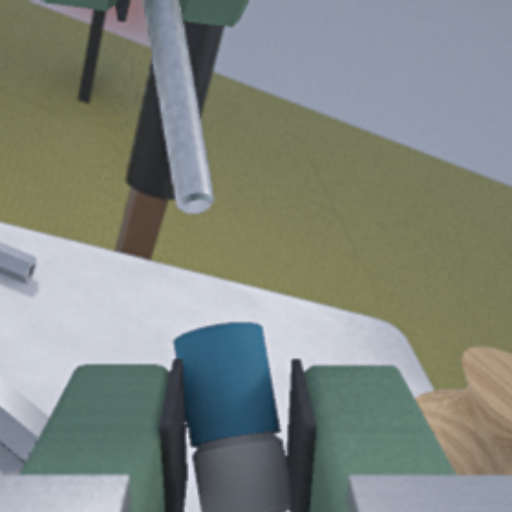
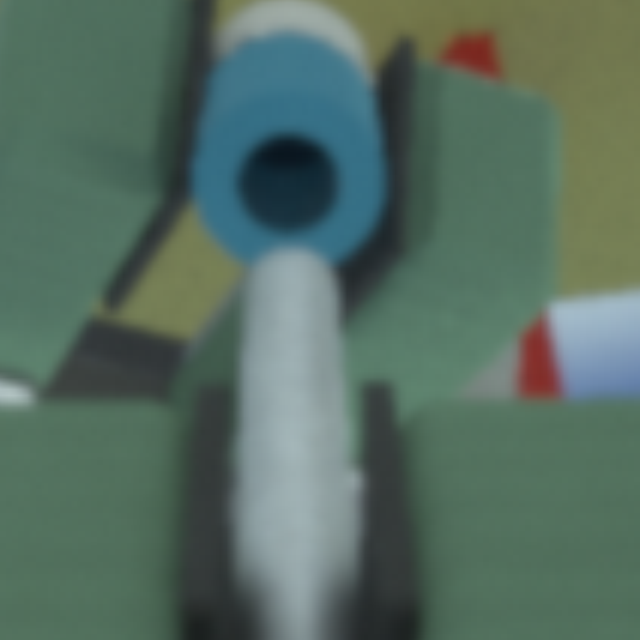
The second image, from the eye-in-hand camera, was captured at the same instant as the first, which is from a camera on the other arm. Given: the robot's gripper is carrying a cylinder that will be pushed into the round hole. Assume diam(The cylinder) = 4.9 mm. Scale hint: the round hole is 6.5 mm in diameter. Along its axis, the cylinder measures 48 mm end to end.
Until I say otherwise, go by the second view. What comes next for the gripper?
It's lined up and straight, so guide it straight in.
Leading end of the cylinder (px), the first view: (196, 207)
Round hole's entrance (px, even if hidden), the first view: (218, 335)
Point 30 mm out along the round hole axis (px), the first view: (181, 118)
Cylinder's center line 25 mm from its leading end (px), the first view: (166, 31)
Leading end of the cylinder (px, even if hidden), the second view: (290, 288)
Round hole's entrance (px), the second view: (288, 184)
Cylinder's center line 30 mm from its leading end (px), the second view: (295, 553)
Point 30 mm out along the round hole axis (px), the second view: (292, 381)
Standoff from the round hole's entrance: 17.6 mm
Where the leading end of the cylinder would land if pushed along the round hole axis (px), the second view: (288, 184)
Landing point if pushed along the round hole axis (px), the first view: (218, 335)
